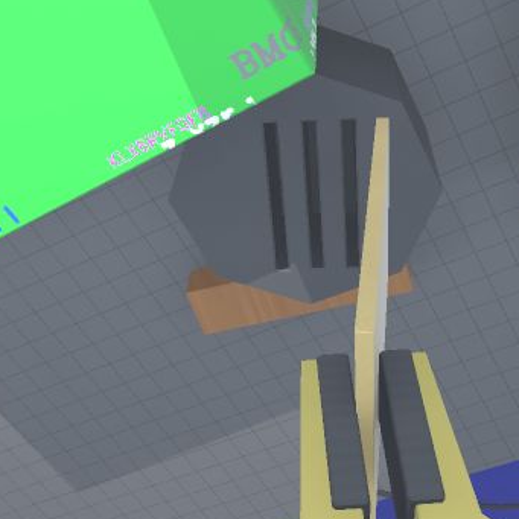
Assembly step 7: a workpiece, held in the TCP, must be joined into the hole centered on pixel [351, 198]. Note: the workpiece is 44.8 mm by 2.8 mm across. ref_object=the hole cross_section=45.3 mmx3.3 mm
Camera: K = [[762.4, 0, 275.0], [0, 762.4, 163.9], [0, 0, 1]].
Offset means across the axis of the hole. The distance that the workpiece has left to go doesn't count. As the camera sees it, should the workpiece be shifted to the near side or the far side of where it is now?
the far side

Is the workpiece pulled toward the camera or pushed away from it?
pulled

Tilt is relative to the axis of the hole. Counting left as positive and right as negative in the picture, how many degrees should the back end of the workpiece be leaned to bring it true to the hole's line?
-6°

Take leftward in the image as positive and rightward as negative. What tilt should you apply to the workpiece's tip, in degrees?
6°

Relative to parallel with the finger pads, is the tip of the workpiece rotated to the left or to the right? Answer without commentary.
right

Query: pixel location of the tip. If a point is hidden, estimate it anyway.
(382, 202)

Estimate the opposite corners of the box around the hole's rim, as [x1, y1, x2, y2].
[341, 120, 359, 268]

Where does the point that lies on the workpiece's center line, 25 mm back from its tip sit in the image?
(378, 263)

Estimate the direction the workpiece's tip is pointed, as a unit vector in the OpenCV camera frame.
[0.16, -0.48, 0.86]

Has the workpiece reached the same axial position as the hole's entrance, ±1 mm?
no

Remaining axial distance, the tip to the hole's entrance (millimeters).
14.8 mm

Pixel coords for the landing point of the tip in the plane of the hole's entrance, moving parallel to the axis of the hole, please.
(378, 171)

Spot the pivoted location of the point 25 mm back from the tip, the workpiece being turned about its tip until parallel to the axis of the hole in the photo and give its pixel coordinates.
(390, 264)
